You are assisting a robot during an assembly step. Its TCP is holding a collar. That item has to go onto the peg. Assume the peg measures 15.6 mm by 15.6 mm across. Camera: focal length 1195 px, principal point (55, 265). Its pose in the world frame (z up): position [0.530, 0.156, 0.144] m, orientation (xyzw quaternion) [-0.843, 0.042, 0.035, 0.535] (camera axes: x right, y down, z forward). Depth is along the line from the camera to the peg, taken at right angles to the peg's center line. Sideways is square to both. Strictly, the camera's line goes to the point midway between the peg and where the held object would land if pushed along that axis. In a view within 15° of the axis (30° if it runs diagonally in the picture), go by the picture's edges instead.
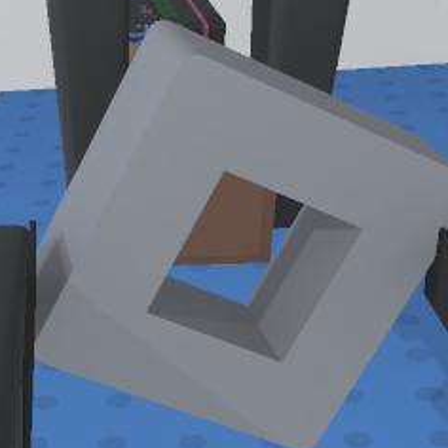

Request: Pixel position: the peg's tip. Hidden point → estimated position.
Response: (213, 211)
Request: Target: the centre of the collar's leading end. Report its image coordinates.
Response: (218, 219)
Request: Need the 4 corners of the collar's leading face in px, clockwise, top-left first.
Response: (154, 13), (426, 138), (272, 392), (11, 299)
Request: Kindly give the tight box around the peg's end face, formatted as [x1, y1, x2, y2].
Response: [161, 163, 266, 257]
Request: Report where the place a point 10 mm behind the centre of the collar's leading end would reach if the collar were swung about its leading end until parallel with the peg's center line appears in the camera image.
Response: (236, 256)
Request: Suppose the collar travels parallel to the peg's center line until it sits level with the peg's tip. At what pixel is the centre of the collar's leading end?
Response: (213, 208)
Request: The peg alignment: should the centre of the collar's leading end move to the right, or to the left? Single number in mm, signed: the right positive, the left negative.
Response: -0.2
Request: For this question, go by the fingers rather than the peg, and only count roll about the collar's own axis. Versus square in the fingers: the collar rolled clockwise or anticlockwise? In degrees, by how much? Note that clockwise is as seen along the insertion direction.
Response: Clockwise, 26°
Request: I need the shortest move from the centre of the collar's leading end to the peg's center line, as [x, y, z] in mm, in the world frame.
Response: [-0.1, 0.0, -0.4]
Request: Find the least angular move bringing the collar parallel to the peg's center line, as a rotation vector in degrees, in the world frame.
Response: [-1, 0, -5]
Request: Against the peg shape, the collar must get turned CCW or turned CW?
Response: CCW
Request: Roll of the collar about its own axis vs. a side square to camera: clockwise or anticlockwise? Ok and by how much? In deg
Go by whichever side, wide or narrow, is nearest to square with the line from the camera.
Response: Anticlockwise, 30°
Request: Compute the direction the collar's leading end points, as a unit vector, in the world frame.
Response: [-0.12, 0.99, 0.03]
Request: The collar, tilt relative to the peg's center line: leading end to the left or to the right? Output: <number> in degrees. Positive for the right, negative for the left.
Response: -5
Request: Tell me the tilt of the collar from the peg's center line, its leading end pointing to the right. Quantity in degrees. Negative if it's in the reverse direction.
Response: -5
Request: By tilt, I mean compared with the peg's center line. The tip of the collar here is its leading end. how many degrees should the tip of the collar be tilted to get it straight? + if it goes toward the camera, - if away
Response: -2°
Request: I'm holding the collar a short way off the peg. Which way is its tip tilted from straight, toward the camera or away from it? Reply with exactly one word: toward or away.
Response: toward
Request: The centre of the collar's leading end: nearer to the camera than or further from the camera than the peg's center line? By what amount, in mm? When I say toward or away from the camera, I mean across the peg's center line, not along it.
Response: Nearer, 0.3 mm
